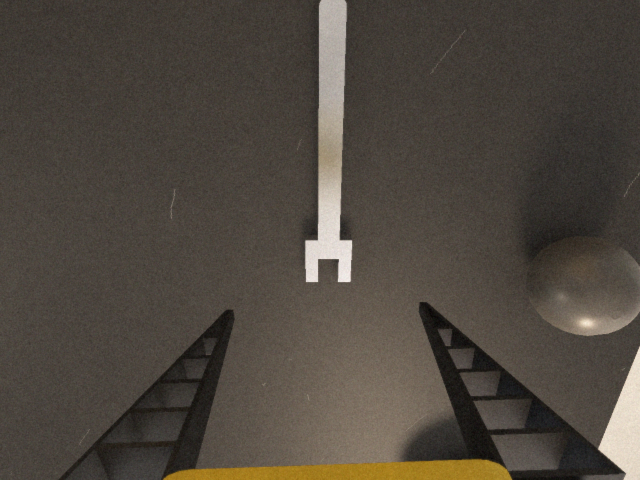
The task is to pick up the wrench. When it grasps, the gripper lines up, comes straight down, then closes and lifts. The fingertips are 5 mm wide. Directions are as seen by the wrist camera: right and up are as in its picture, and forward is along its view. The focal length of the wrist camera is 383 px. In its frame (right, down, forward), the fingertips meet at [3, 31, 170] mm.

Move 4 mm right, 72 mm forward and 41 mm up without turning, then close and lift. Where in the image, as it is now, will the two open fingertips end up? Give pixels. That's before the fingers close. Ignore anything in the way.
[266, 227] and [396, 222]

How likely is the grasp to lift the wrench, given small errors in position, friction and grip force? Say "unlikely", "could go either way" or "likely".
unlikely

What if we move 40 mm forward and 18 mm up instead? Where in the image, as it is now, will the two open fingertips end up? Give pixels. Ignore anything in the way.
[250, 267] and [400, 261]

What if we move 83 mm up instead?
[234, 126] and [419, 118]

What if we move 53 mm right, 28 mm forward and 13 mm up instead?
[347, 277] and [506, 271]

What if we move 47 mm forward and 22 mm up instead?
[252, 259] and [397, 253]
